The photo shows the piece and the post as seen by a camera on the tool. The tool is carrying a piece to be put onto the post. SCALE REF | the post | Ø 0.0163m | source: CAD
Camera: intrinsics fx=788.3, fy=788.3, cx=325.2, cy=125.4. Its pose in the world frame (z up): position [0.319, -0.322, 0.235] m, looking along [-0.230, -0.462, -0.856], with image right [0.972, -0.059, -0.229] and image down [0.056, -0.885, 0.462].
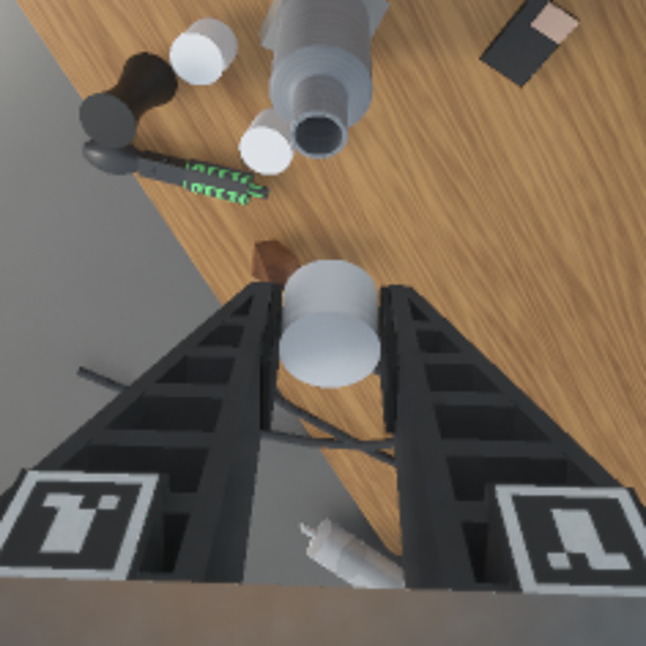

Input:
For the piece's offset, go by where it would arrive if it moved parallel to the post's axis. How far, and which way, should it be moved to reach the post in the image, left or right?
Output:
4.5 mm left
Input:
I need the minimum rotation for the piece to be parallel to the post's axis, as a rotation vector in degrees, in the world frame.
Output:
[5, -1, -1]
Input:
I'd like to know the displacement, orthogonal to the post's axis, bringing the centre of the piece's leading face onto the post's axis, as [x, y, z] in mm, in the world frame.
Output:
[-4.5, -0.4, 0.9]
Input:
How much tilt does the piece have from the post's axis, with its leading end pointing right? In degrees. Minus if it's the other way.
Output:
0
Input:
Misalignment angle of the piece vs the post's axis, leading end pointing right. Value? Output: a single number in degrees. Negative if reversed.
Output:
0
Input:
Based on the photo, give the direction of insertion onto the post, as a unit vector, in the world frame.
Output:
[-0.20, 0.11, -0.97]
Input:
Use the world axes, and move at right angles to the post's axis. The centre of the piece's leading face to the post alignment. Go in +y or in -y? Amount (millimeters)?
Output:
-y, 0.4 mm
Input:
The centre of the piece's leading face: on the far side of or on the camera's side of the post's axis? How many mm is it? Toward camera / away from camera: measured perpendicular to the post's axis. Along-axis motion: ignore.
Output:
Camera's side, 0.9 mm
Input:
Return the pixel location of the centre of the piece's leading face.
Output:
(330, 295)
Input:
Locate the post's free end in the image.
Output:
(318, 135)
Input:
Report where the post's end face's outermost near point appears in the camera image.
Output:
(319, 111)
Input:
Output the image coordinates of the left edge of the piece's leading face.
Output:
(284, 294)
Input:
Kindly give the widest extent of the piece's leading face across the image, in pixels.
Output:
93 px
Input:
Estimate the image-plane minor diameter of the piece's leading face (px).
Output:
72 px
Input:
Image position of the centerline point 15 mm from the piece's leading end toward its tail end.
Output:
(329, 346)
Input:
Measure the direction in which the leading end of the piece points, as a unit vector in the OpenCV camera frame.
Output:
[0.02, -0.48, 0.88]
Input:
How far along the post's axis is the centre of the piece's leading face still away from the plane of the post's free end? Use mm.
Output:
61.2 mm
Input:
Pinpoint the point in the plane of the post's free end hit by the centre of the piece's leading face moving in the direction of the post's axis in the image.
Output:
(334, 134)
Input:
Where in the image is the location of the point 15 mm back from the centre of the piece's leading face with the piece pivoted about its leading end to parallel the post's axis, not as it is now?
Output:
(329, 351)
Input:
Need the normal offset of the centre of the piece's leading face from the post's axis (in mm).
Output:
4.6 mm
